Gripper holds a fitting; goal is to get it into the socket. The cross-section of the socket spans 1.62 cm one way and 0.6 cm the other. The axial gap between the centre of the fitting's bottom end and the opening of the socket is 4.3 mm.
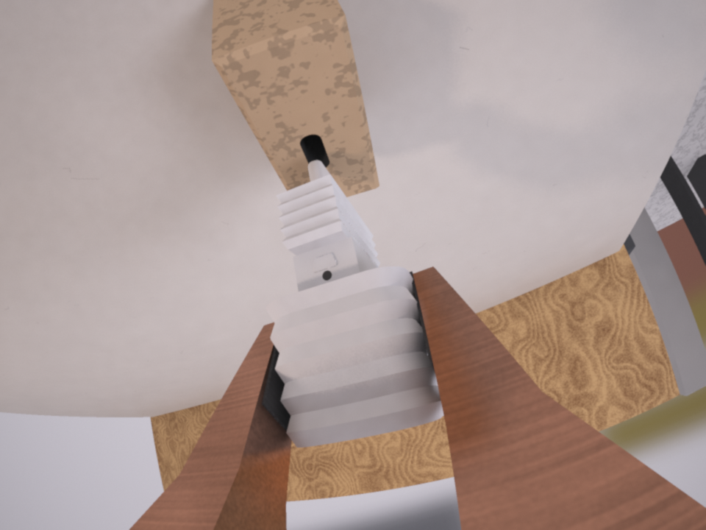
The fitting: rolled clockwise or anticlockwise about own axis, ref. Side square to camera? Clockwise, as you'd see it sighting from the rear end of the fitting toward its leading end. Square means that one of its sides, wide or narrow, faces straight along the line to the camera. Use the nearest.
Anticlockwise

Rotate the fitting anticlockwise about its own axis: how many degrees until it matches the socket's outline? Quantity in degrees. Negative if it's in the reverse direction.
-9

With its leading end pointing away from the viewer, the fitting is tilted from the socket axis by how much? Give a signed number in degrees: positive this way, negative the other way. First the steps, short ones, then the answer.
If it were straight, the fitting would be seen about 53° from end-on
It's seen about 53° from end-on
Its rear end leans 53 - 53 = 0°
=> 0

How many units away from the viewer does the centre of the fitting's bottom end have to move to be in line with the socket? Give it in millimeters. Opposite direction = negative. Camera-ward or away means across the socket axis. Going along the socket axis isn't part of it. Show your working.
Leading end at (321, 173), socket at (315, 153)
Gap along the axis ≈ 4.3 mm
Pushed straight in, it lands at (318, 162)
Its miss has a component of 9.5 px away from the viewer
Scale that way ≈ 2.19 px/mm
Offset = 9.5 / 2.19 = 4.3 mm
=> -4.3

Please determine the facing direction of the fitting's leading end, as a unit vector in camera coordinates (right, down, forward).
[-0.20, -0.90, 0.38]

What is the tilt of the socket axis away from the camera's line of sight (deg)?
50

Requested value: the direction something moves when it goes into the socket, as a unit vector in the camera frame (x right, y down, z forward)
[-0.24, -0.89, 0.38]

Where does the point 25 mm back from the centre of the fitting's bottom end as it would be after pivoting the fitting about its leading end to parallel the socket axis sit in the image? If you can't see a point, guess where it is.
(342, 250)
